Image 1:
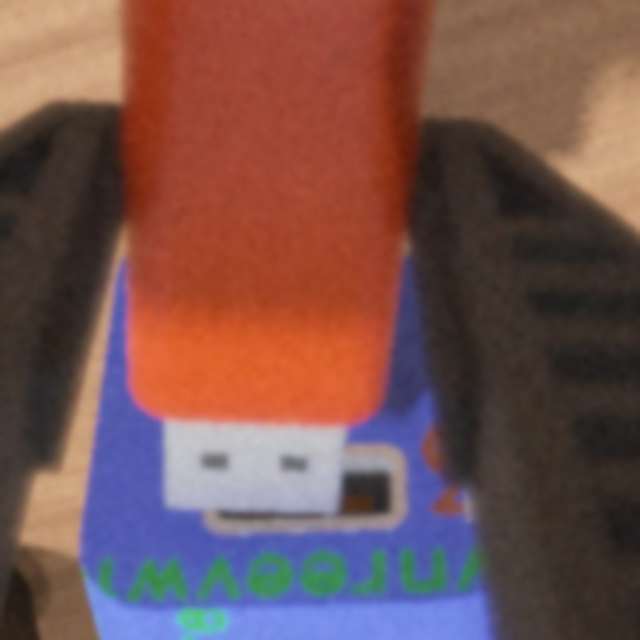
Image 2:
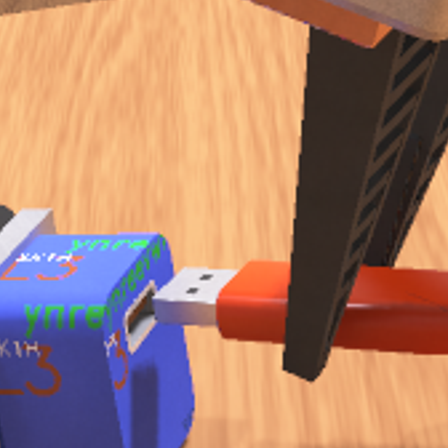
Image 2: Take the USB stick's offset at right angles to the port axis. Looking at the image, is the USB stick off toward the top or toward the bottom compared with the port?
It's off toward the top of the image.
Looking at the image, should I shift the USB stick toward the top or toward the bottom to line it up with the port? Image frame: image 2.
Shift it toward the bottom of the image.
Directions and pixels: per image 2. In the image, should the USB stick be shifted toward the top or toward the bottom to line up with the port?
Toward the bottom
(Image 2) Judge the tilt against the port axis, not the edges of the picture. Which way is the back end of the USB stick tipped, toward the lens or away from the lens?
Toward the lens
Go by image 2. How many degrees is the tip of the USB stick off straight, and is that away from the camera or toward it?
6°, away from the camera
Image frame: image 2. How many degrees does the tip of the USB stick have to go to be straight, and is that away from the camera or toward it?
6°, toward the camera
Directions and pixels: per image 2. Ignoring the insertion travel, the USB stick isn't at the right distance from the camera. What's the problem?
It's too far from the camera.
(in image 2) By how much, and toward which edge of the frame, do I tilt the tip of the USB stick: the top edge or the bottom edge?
3° toward the bottom edge
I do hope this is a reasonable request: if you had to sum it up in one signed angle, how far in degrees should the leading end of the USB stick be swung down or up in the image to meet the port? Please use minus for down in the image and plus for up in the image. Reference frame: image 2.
-3°
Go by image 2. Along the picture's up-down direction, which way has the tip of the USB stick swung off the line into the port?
Upward
